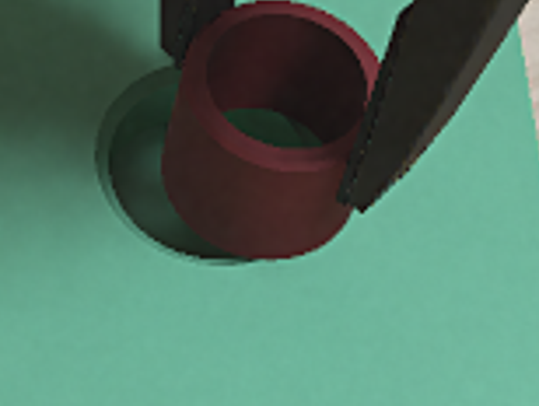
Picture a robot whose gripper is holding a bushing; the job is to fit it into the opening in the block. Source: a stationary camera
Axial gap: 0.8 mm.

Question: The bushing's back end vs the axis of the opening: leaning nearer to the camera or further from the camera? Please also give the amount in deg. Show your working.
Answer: If it were straight, the bushing would be seen about 31° from end-on
It's seen about 34° from end-on
Its back end leans 34 - 31 = 3° further from the camera, so its leading end points nearer to the camera
Answer: 3° further
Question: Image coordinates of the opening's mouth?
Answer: [211, 161]
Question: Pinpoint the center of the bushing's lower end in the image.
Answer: [259, 173]
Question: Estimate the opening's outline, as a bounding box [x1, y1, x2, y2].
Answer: [109, 74, 312, 251]
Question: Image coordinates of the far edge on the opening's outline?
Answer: [233, 78]
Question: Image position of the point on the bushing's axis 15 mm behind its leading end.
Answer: [277, 112]
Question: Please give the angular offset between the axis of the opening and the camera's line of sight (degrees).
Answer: 31
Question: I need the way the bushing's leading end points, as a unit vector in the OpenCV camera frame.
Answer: [-0.07, 0.66, 0.75]
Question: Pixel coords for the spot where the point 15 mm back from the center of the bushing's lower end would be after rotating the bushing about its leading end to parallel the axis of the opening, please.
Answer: [275, 116]
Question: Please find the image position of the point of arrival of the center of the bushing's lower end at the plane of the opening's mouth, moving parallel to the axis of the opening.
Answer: [258, 176]
